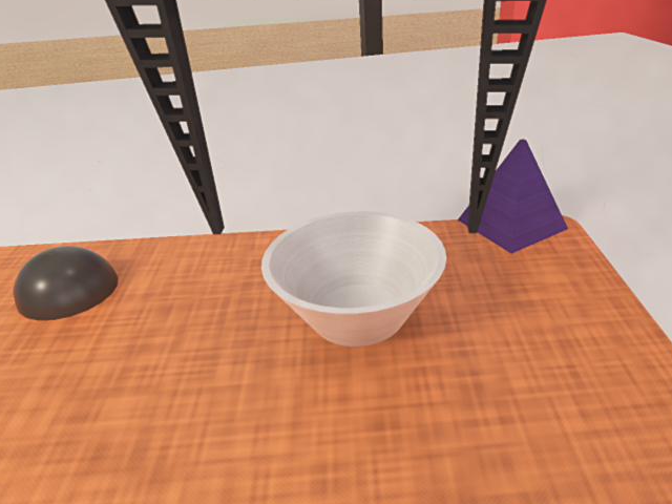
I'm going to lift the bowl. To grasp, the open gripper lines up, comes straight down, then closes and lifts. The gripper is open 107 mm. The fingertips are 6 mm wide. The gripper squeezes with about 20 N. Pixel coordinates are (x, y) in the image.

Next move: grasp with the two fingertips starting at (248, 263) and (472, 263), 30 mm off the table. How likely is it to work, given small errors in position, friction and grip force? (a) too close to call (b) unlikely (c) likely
c
